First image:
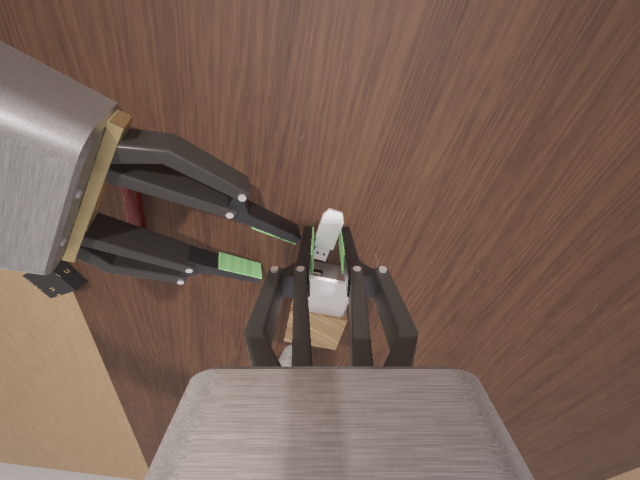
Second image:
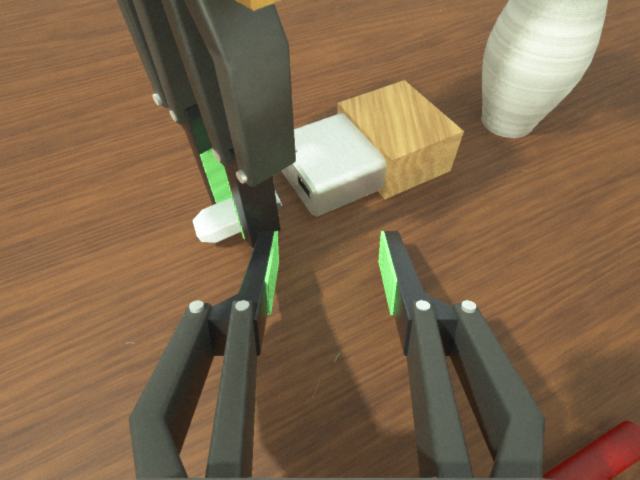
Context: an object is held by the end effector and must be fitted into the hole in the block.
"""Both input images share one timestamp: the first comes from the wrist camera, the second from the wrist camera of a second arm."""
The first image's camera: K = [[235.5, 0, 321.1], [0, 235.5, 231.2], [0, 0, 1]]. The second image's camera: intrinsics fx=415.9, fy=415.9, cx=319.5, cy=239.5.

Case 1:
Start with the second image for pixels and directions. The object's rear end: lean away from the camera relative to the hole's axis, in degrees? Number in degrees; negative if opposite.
12
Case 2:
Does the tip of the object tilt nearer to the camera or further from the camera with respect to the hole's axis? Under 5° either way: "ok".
Nearer
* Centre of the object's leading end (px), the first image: (318, 258)
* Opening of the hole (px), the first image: (315, 271)
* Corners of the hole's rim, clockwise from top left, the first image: (308, 267), (322, 270), (322, 274), (307, 271)
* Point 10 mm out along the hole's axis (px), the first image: (317, 261)
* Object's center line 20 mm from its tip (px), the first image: (326, 236)
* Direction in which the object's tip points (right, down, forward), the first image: [-0.32, 0.89, 0.33]
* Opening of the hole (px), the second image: (303, 186)
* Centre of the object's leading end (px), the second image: (277, 196)
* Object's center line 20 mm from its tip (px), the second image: (239, 212)
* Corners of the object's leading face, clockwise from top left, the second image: (272, 185), (280, 201), (282, 207), (275, 191)
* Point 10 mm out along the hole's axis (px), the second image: (285, 193)
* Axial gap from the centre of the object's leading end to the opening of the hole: 14.2 mm
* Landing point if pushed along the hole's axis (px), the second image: (304, 185)
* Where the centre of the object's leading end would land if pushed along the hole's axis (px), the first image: (315, 271)
